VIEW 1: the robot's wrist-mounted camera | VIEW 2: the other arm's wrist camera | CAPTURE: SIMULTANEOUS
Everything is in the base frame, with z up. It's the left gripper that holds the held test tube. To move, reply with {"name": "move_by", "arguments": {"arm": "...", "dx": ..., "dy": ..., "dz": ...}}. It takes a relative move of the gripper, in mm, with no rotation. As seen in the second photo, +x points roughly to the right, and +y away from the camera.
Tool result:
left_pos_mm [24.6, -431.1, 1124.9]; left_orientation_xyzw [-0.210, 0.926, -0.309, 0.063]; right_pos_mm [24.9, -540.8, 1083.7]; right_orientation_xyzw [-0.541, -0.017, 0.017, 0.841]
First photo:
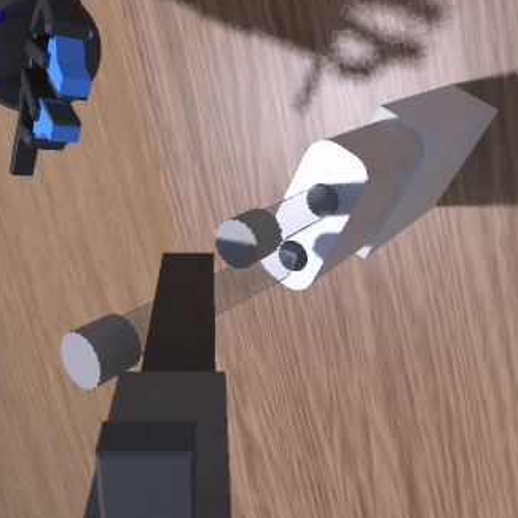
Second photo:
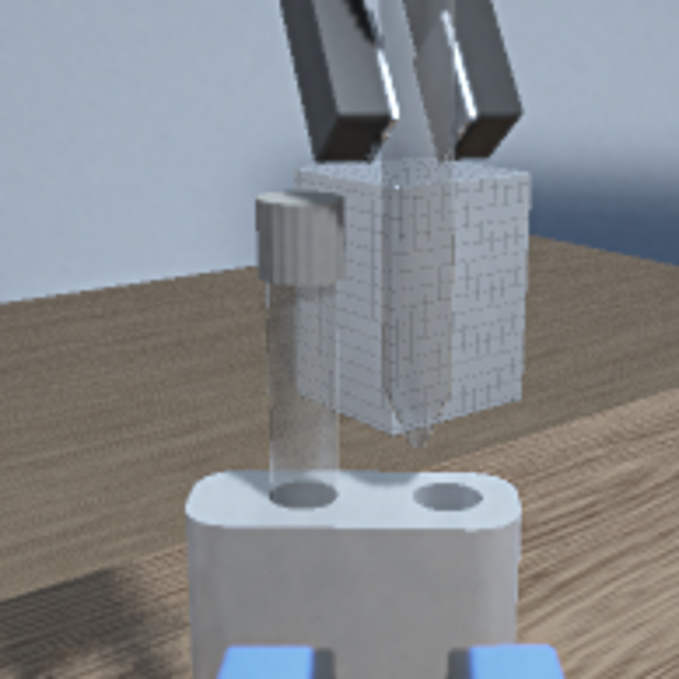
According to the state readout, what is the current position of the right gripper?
[24.9, -540.8, 1083.7]
